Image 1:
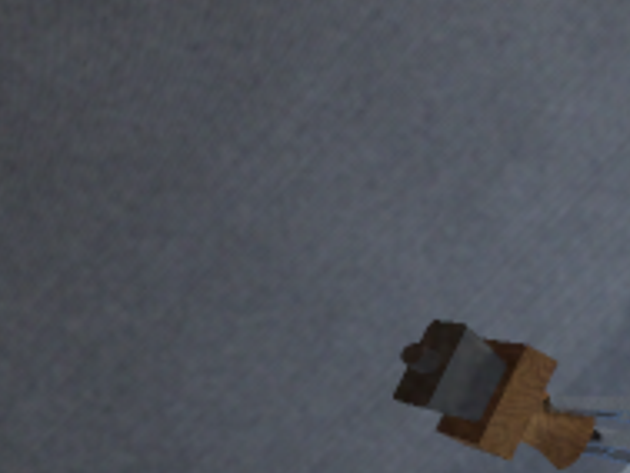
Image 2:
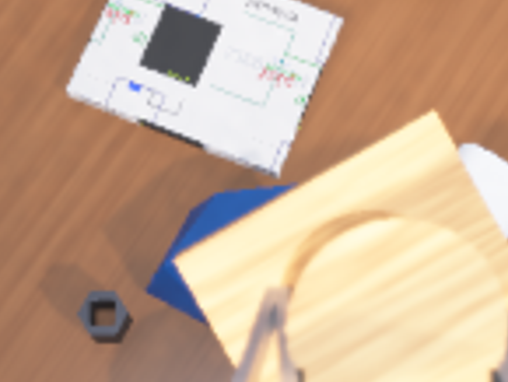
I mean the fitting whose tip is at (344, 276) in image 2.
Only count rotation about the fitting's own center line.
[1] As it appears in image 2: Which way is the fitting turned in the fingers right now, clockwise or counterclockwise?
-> counterclockwise
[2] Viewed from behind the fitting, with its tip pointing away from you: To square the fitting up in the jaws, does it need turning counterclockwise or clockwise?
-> clockwise
